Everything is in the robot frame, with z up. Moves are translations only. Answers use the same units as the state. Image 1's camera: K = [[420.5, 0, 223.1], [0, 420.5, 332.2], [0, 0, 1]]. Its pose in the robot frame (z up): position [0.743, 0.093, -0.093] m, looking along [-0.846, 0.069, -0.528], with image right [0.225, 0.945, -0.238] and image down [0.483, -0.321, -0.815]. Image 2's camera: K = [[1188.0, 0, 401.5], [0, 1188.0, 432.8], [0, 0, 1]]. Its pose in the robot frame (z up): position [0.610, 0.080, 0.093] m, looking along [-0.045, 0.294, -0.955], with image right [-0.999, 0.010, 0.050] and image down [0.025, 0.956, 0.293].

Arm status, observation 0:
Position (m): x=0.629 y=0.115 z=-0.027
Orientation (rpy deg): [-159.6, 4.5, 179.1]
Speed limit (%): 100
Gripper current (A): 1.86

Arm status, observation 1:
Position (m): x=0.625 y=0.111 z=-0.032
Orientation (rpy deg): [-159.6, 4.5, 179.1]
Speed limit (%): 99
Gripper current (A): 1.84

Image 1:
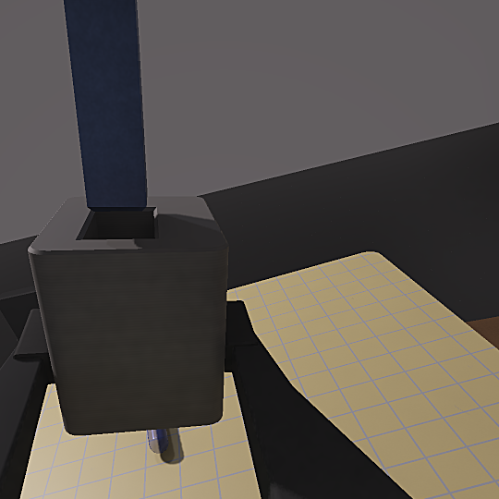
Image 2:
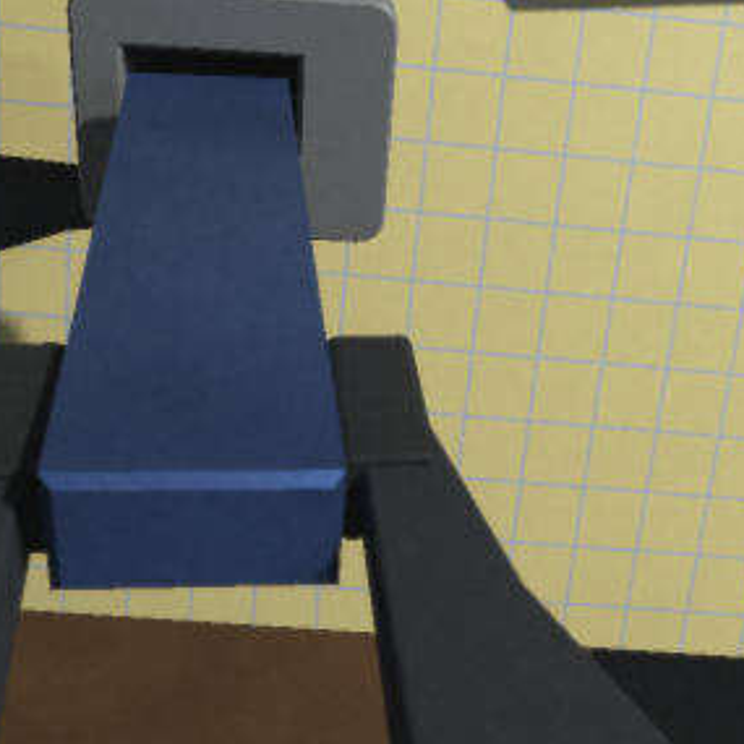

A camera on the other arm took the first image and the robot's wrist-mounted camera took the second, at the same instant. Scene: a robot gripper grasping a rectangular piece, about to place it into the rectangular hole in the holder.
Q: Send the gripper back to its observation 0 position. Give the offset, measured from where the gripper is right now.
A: x=0.004 y=0.004 z=0.005
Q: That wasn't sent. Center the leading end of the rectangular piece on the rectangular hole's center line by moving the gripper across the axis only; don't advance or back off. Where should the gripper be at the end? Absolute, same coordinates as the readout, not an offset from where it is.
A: x=0.625 y=0.111 z=-0.032
